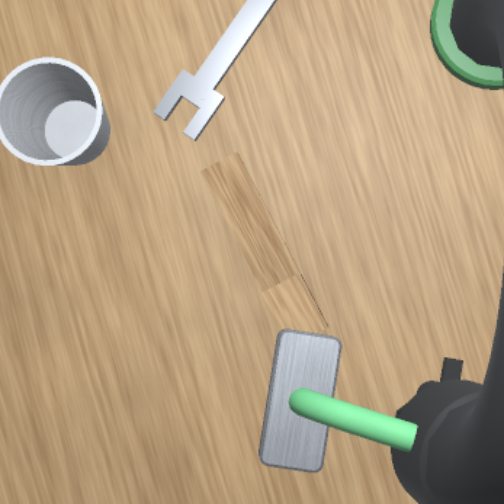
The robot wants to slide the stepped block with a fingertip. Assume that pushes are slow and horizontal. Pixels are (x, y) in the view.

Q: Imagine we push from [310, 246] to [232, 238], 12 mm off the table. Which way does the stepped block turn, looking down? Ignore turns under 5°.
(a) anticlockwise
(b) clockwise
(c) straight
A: a
